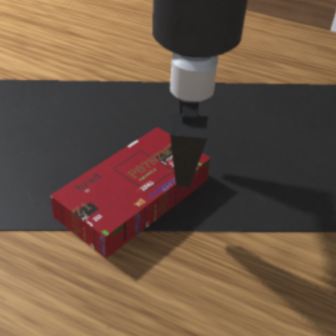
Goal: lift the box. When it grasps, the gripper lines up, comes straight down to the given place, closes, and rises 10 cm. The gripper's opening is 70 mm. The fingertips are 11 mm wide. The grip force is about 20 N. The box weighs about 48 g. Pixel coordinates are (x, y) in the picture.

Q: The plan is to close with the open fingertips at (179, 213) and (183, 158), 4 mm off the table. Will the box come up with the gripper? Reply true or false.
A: false
